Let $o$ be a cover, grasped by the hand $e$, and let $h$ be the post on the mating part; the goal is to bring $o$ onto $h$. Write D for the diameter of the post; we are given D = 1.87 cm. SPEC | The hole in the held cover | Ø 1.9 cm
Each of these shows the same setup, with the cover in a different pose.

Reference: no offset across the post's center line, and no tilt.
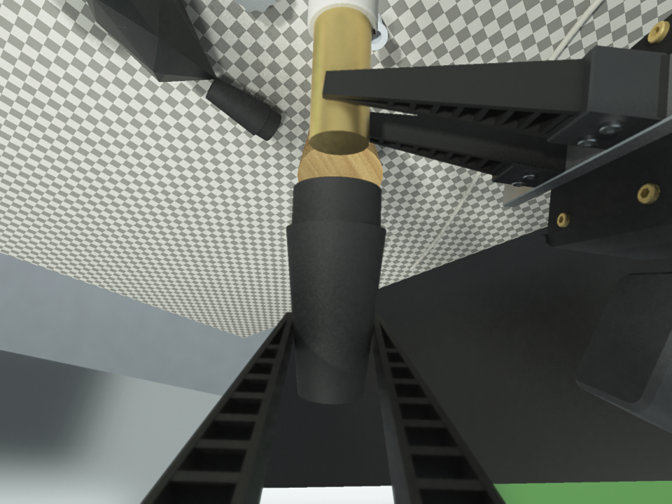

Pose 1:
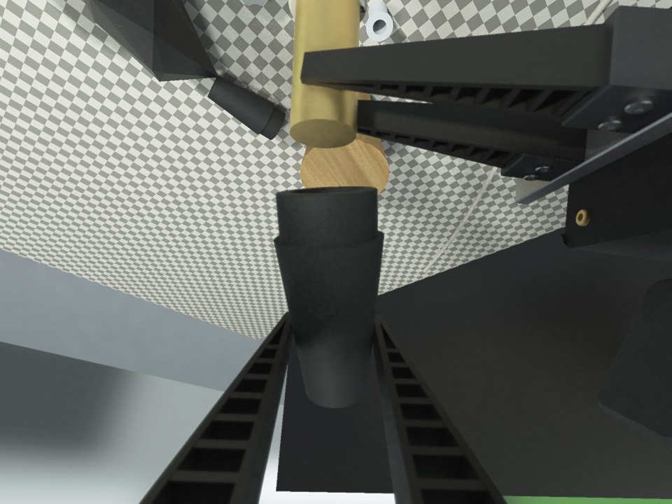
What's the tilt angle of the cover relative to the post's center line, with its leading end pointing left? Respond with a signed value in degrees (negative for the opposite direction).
5
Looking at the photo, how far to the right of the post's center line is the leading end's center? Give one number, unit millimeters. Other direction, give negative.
1.5
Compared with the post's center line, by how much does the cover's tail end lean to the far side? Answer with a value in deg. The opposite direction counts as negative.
20
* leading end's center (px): (326, 190)
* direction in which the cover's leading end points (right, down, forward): [-0.04, -0.97, -0.25]

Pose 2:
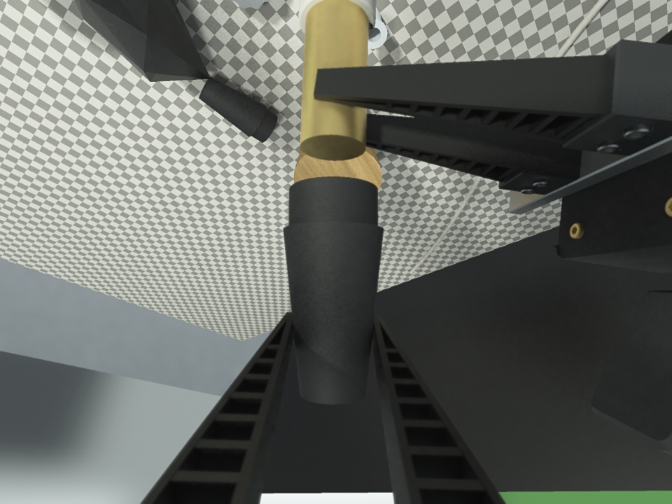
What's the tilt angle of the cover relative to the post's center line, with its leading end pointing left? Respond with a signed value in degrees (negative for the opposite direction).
2
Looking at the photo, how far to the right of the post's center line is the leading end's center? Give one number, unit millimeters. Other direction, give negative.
0.6
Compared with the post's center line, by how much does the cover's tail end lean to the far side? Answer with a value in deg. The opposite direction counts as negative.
1
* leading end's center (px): (333, 189)
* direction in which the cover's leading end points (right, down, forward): [0.00, -1.00, 0.09]

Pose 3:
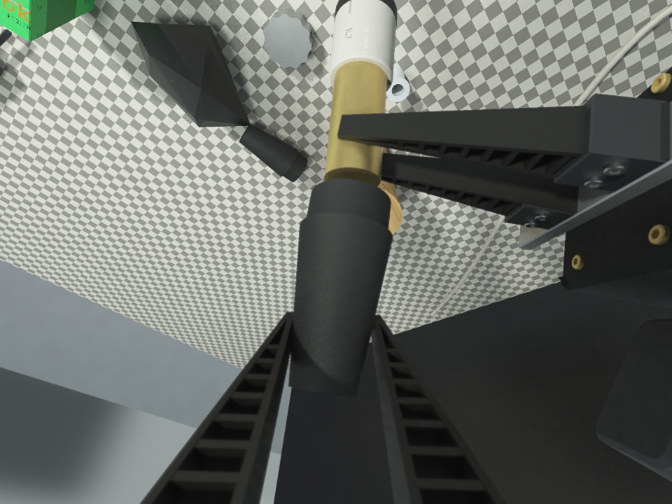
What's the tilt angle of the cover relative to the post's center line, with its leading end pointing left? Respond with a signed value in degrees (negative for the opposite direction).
-3
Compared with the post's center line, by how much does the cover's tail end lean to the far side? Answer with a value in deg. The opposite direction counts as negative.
-7
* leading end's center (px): (350, 200)
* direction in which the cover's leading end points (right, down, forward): [0.14, -0.93, 0.34]
